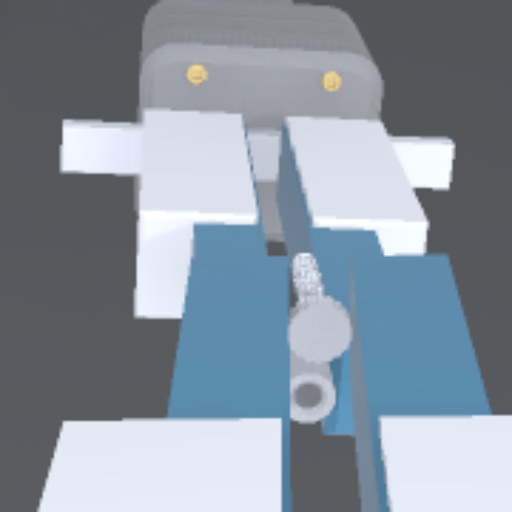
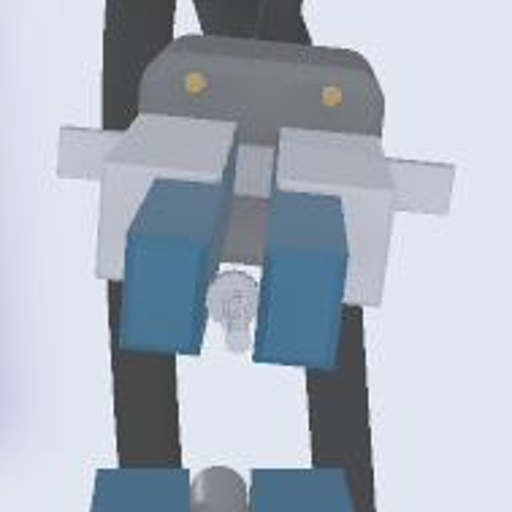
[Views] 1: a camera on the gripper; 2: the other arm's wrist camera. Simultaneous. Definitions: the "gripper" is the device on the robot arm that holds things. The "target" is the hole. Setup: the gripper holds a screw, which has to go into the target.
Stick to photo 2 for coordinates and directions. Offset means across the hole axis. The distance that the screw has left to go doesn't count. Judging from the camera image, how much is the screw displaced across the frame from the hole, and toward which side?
4.8 mm toward the right
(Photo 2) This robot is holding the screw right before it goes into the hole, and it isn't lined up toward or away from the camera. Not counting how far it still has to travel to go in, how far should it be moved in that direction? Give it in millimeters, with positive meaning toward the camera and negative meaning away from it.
-24.6 mm
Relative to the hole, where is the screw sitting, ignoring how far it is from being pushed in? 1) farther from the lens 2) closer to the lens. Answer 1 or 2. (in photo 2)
2
